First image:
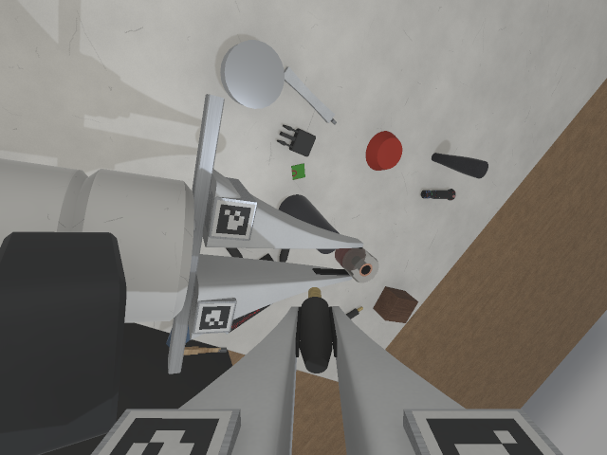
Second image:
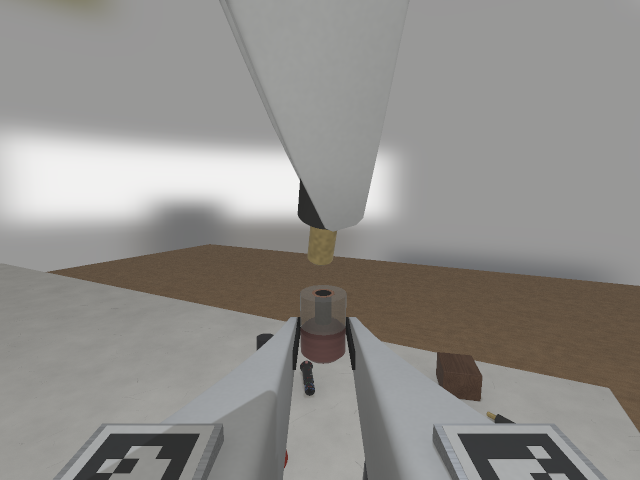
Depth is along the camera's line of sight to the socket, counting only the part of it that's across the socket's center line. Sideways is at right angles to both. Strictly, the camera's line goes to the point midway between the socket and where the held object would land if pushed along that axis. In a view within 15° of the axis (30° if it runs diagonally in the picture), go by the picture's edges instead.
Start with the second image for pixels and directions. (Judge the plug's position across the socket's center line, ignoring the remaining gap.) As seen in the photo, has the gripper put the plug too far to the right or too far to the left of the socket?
It has put it too far to the left.

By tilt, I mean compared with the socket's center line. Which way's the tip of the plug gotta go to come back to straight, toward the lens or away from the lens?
Toward

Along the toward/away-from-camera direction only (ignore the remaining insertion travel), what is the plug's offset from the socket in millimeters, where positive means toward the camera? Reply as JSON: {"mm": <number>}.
{"mm": 42.8}

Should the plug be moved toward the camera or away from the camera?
away from the camera

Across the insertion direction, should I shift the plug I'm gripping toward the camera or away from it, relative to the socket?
I should shift it away from the camera.

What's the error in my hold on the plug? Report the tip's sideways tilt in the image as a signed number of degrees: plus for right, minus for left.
-6°

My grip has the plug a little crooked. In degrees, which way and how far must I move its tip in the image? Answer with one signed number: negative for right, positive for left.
-6°
